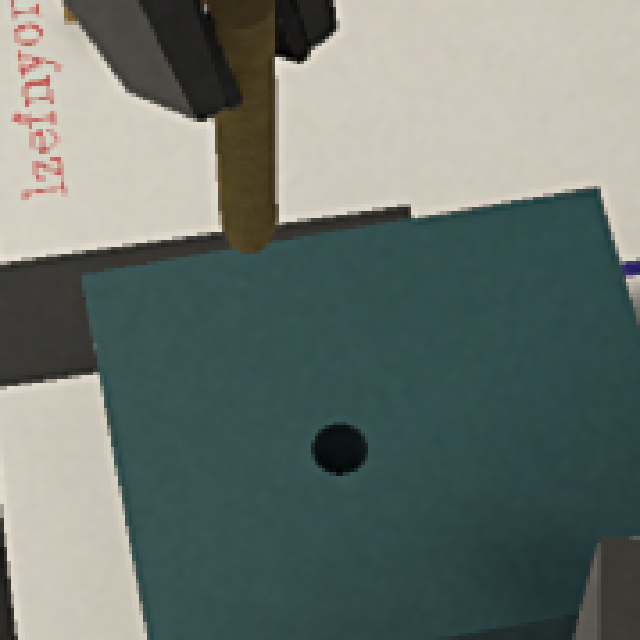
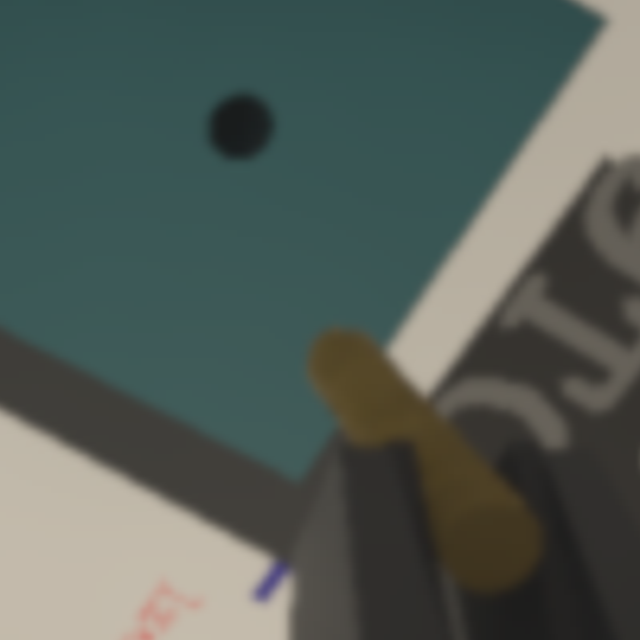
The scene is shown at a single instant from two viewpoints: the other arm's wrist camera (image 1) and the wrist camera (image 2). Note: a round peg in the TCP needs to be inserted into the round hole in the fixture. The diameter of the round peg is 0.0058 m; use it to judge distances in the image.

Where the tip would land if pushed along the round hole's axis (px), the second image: (255, 253)
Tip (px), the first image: (249, 238)
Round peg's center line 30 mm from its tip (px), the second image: (452, 498)
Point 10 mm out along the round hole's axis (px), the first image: (341, 407)
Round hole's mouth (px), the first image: (339, 449)
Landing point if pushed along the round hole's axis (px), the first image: (254, 386)
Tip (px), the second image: (333, 350)
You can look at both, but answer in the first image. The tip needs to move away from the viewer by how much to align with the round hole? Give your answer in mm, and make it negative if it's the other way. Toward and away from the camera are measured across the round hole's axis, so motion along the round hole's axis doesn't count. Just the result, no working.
-7.9
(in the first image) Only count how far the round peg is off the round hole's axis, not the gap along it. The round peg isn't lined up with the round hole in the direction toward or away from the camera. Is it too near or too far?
Too far
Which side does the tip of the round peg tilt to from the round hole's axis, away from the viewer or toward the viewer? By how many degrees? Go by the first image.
0°
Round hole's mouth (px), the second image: (240, 127)
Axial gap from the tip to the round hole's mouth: 31.1 mm
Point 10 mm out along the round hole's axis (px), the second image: (262, 146)
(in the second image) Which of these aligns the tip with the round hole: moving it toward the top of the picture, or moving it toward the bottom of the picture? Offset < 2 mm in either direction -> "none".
Up
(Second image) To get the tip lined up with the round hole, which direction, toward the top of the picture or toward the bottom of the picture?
Up
